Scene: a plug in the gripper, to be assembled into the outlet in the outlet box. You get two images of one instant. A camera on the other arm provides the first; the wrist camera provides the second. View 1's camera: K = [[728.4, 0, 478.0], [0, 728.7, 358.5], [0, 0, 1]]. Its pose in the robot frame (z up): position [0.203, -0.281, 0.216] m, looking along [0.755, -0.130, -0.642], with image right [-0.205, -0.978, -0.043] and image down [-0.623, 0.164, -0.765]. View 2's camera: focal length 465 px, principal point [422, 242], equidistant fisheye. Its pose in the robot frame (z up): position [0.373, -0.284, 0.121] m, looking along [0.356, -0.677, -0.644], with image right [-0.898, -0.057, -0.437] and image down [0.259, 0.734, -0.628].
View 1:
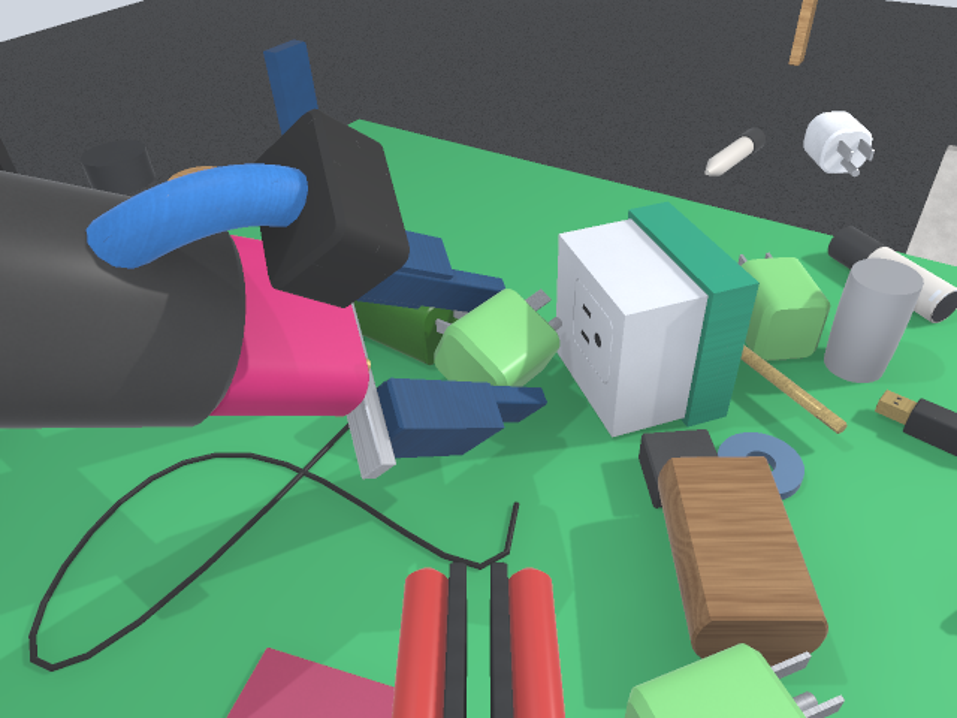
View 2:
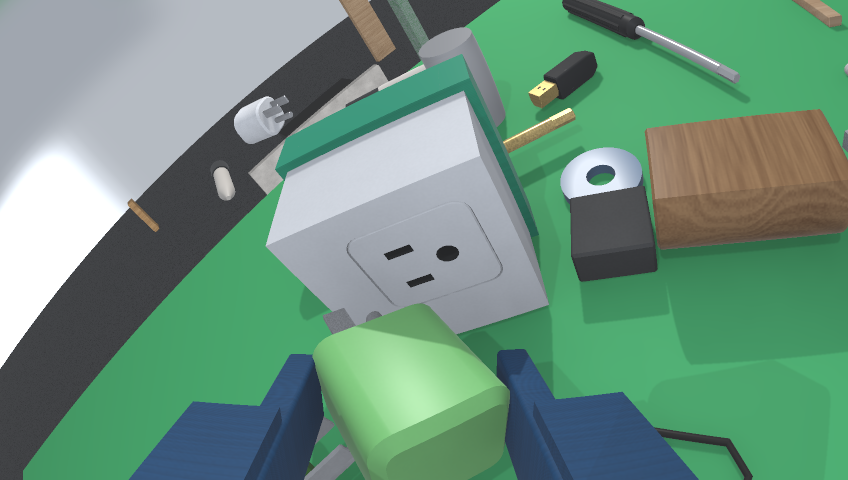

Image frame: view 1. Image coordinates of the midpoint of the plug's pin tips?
[548, 311]
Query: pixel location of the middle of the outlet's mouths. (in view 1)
[591, 331]
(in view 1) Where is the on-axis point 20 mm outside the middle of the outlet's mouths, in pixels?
[543, 342]
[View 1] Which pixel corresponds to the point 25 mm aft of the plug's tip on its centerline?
[511, 339]
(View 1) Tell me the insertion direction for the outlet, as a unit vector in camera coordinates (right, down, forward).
[0.95, -0.23, 0.21]
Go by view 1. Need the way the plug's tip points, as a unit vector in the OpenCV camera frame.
[0.66, -0.48, 0.57]
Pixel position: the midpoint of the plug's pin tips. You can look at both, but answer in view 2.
[354, 324]
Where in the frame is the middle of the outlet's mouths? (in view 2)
[427, 260]
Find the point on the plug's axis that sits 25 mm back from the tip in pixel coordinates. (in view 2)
[391, 379]
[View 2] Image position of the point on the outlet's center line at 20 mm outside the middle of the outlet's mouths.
[431, 323]
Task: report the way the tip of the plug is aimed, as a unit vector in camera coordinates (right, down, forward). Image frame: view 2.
[-0.48, -0.42, 0.77]
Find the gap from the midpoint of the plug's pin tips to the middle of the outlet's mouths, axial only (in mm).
7.0
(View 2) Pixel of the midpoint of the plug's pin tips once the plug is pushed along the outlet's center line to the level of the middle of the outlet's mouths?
[355, 304]
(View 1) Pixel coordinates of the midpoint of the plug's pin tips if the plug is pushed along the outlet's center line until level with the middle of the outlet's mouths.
[564, 308]
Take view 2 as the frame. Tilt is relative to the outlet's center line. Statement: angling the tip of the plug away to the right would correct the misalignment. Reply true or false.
true
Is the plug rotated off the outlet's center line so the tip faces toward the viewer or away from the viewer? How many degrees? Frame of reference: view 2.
18° away
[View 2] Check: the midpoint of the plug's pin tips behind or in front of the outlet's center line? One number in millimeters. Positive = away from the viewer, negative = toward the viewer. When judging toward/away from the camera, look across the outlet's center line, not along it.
19.4
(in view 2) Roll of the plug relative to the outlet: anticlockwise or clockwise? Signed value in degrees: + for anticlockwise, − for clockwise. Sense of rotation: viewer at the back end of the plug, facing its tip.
-26
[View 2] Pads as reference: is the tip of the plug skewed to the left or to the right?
left
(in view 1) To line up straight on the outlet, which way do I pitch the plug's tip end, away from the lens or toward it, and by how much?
Toward the lens, 25°
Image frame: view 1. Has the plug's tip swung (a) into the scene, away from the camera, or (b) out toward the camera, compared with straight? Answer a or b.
a
